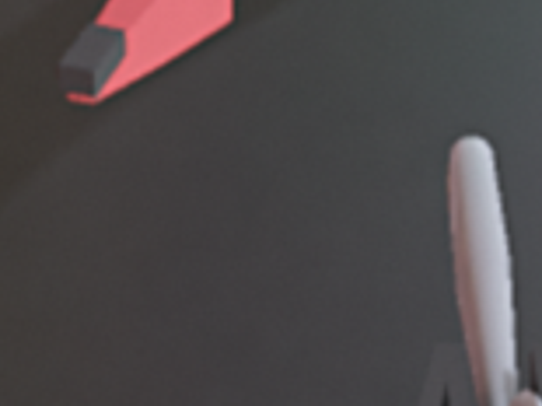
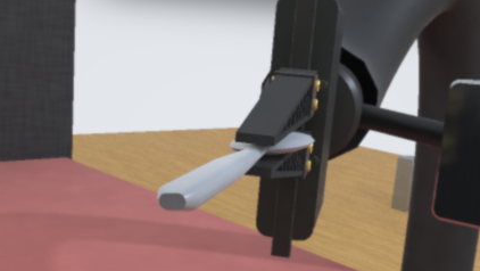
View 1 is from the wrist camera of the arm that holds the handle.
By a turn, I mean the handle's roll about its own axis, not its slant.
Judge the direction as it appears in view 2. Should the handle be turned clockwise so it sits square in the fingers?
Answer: Yes
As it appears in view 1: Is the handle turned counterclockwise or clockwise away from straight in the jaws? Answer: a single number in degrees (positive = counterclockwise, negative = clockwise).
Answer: -7
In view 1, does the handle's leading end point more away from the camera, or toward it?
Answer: Away
